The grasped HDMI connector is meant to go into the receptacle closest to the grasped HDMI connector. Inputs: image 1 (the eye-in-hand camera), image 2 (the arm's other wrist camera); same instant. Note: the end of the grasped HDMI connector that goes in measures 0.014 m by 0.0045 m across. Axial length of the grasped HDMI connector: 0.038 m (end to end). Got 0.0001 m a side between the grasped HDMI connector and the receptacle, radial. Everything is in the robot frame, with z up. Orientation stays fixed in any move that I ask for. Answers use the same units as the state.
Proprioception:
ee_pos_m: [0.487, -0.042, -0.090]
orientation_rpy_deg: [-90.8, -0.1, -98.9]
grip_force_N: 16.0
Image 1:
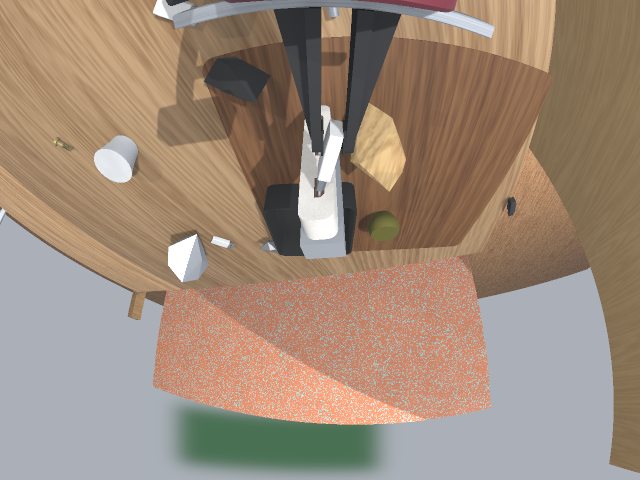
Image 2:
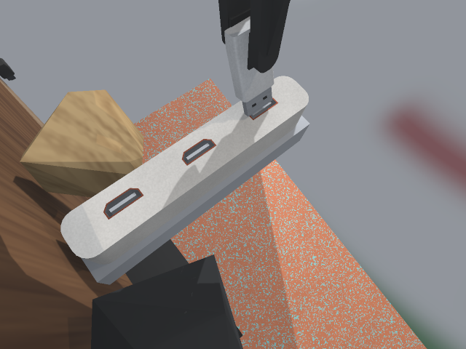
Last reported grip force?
16.0 N
